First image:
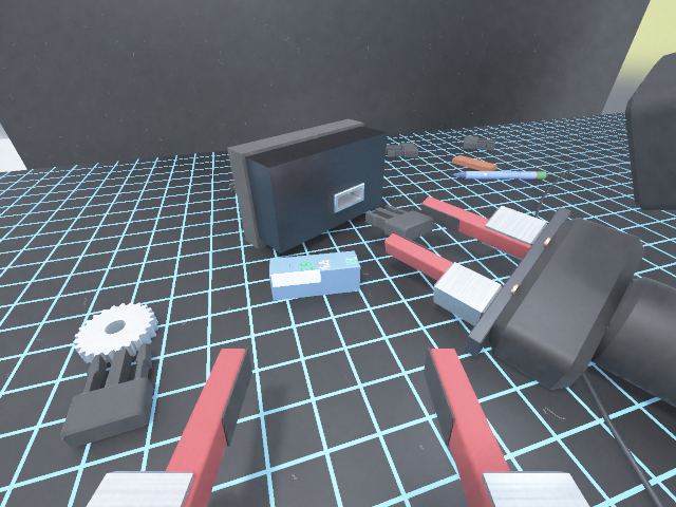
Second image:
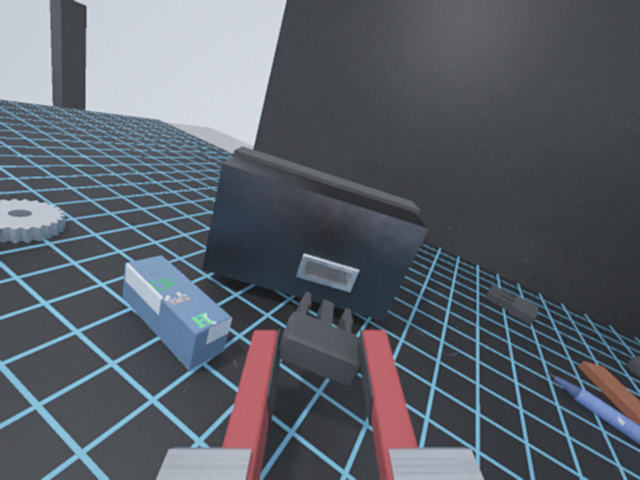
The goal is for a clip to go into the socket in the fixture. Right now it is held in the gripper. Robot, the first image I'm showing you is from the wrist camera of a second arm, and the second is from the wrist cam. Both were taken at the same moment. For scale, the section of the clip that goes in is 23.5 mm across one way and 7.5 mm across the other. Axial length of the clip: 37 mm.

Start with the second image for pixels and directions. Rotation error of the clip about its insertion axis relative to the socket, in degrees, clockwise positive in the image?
+4
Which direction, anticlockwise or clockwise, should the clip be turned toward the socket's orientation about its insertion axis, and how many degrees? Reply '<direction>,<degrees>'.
anticlockwise,4
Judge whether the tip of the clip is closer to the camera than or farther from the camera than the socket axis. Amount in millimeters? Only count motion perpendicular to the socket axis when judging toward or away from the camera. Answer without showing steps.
2.5 mm farther
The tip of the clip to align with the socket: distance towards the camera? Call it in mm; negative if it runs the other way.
2.5
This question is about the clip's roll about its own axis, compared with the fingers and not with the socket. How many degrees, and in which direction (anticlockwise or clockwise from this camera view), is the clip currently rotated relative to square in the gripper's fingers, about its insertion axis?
22°, clockwise
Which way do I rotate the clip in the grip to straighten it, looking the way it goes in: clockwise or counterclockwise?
counterclockwise
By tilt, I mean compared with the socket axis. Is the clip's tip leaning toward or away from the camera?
It's leaning away from the camera.
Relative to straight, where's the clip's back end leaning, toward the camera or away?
It's leaning toward the camera.
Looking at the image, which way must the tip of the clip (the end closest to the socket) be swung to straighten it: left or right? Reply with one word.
left
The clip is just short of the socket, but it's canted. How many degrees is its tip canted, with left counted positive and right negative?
-3°
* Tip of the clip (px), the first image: (376, 213)
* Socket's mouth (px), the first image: (350, 198)
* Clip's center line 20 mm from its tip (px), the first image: (398, 222)
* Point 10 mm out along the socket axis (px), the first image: (360, 202)
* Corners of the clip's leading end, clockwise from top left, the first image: (365, 211), (388, 204), (387, 214), (365, 222)
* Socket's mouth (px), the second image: (327, 274)
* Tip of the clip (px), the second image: (325, 307)
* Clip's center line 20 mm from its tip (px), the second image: (322, 333)
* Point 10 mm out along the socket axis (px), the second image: (327, 284)
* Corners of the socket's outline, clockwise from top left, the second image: (307, 260), (353, 273), (347, 287), (302, 274)
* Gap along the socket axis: 25.4 mm
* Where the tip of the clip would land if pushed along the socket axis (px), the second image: (325, 278)
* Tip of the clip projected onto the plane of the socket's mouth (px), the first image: (350, 201)
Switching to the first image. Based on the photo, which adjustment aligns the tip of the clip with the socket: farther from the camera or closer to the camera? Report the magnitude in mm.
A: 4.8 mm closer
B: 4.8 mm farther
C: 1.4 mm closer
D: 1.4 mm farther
C
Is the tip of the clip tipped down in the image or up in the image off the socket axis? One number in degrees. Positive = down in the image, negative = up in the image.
2
